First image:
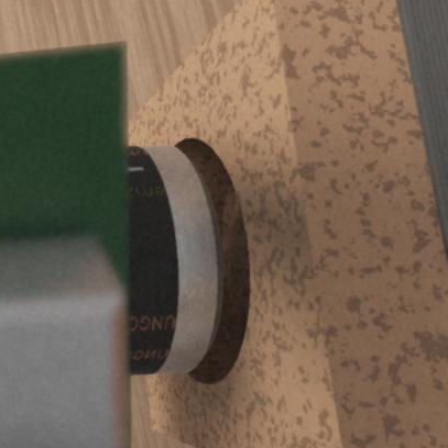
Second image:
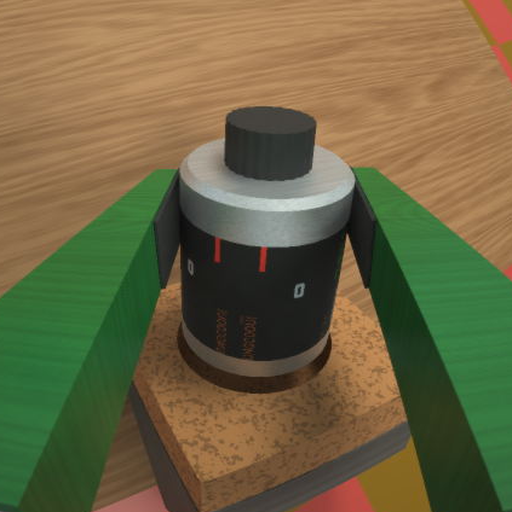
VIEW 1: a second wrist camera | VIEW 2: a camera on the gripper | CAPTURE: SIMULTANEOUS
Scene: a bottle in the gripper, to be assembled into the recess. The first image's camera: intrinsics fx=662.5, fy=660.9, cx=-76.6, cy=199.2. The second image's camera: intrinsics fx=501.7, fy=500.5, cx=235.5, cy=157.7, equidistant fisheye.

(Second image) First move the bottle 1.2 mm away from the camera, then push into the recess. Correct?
No. That move goes the wrong way. Move the bottle 1.2 mm toward the camera. Then slide it straight in.
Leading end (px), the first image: (177, 257)
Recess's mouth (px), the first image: (190, 259)
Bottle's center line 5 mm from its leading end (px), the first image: (153, 257)
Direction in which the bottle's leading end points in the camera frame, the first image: [1.00, -0.04, 0.00]
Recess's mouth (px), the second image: (254, 336)
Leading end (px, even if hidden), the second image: (255, 328)
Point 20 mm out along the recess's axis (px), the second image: (258, 286)
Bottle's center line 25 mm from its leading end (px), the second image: (260, 264)
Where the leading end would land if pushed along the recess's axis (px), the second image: (254, 333)
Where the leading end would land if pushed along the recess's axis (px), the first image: (188, 256)
